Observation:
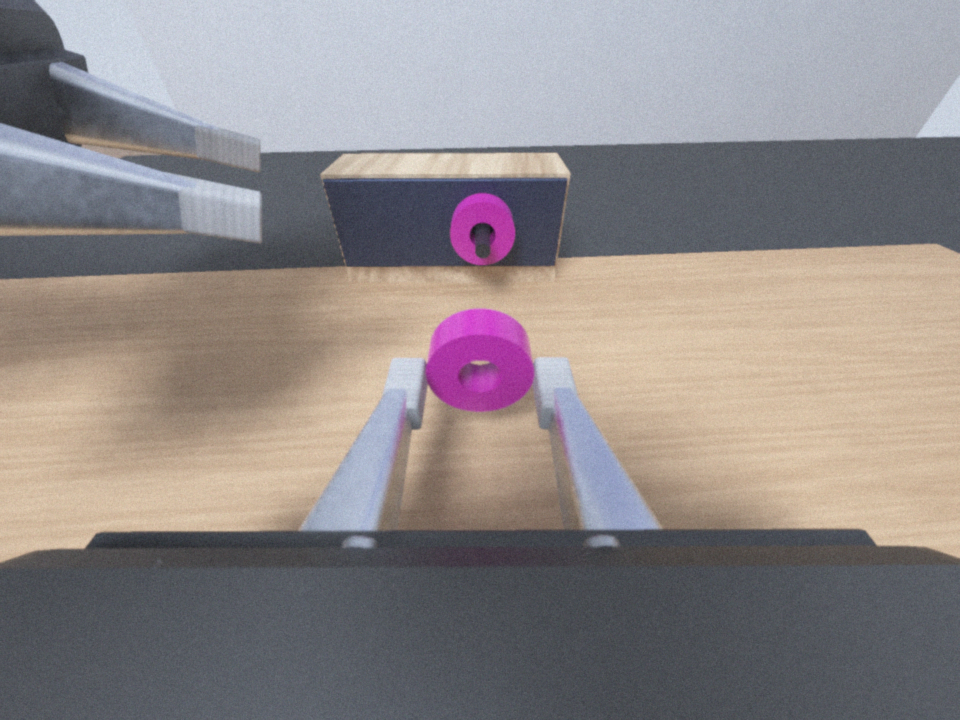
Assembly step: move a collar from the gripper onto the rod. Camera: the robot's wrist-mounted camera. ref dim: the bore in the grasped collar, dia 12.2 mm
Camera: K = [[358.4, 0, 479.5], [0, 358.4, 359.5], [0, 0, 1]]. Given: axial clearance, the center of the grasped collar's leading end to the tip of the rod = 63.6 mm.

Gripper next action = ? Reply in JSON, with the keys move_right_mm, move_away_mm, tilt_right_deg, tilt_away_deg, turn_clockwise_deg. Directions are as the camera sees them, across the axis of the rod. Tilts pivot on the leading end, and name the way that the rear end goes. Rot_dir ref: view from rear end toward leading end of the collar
{"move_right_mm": 1.3, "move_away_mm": -0.9, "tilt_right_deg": 0, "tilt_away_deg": 0, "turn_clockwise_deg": 0}
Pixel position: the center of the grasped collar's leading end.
(479, 349)
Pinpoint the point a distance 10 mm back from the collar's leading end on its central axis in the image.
(480, 372)
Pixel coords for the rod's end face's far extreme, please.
(482, 258)
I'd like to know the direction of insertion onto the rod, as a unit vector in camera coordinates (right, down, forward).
[0.00, -0.67, 0.74]
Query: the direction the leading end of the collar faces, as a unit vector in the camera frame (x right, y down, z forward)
[0.00, -0.67, 0.74]
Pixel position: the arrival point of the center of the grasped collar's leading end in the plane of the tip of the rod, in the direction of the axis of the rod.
(479, 253)
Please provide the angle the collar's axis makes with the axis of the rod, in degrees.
0
